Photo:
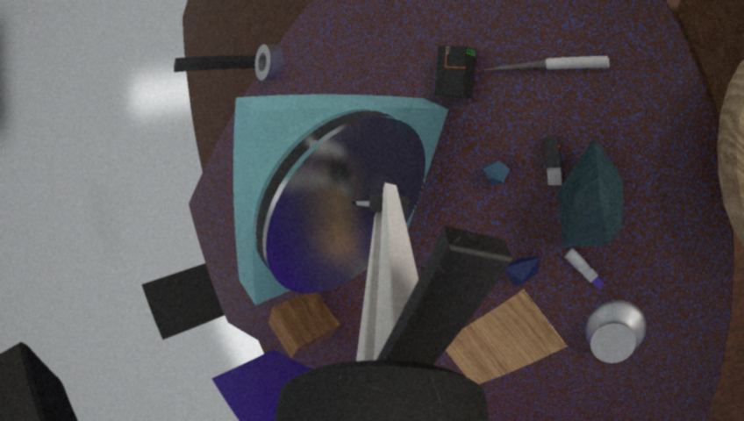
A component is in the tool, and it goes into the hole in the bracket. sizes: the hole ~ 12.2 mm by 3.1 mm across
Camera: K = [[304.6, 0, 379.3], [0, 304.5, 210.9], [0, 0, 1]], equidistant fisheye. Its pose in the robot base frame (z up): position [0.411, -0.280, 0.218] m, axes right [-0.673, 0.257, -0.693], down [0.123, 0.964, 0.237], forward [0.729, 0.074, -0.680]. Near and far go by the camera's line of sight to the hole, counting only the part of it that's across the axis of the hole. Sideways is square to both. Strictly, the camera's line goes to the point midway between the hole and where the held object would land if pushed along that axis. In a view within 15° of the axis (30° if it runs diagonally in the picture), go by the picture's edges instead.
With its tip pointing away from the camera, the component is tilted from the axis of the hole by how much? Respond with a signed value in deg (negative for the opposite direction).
19
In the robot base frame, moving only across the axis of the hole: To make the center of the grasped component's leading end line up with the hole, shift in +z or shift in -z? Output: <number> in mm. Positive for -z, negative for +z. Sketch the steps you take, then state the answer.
Move down in the image ≈ 0.1 mm, along [0.50, 0.60, 0.63]
Move away from the camera ≈ 3.7 mm, along [0.40, 0.48, -0.78]
z: 0.1 × 0.63 + 3.7 × -0.78 = -2.8 mm
Answer: 2.8
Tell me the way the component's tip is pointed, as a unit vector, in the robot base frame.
[0.99, -0.16, 0.03]
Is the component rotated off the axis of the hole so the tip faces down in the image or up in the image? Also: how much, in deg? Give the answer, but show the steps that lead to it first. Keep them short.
Tip at [361, 204]
30 mm back along its center line: [399, 204]
If it were straight, that would be at [396, 231]
The difference has a component of 22.9 px up in the image
At about 1.84 px/mm, that's 22.9 / 1.84 = 12.4 mm
Its back end leans asin(12.4 / 30) = 24° that way, so its tip points down in the image
Answer: down, 24°
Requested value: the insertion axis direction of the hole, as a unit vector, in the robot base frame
[0.77, -0.64, 0.00]
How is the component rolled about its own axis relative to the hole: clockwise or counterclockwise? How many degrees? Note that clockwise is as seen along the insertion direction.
clockwise, 20°
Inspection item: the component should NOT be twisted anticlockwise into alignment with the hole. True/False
False
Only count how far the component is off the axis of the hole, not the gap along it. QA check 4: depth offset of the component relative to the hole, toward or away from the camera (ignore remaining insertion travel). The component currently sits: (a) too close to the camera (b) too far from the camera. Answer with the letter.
a
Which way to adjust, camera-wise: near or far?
Far.
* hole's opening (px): [358, 201]
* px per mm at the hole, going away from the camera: 0.9
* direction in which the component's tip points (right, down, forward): [-0.73, -0.02, 0.68]
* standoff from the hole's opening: 5.4 mm
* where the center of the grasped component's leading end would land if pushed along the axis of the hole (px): [355, 199]
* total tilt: 30°
